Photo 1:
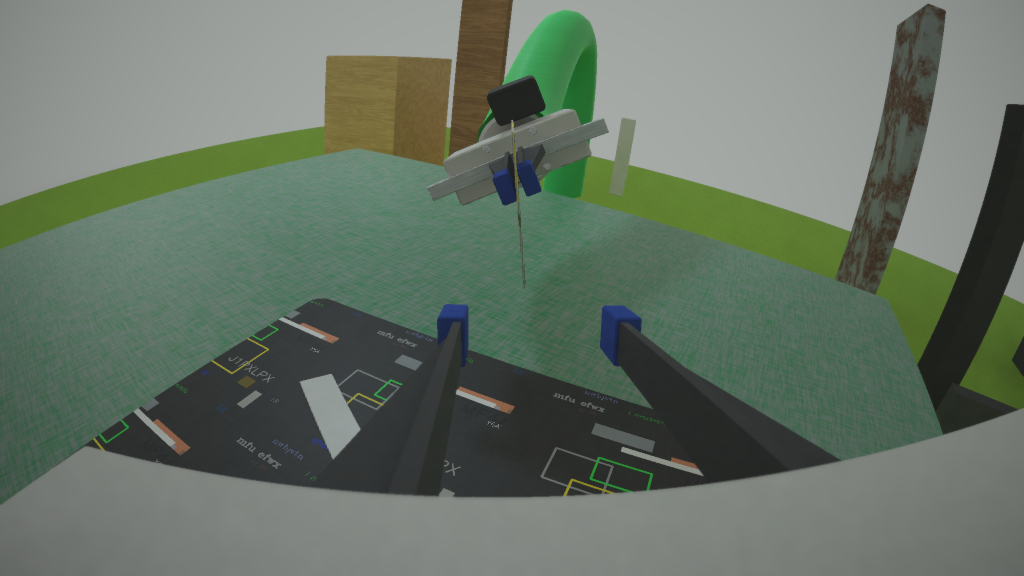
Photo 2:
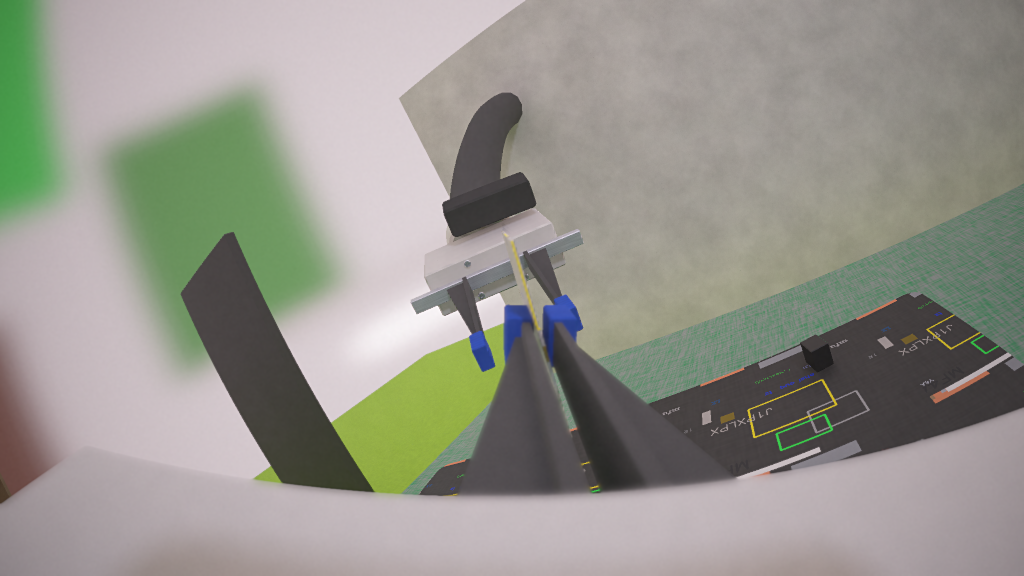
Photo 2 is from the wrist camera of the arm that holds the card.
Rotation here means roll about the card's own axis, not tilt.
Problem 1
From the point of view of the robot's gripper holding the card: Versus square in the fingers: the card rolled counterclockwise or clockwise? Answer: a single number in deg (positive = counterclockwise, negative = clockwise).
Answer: 18

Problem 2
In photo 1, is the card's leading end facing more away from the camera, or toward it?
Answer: toward
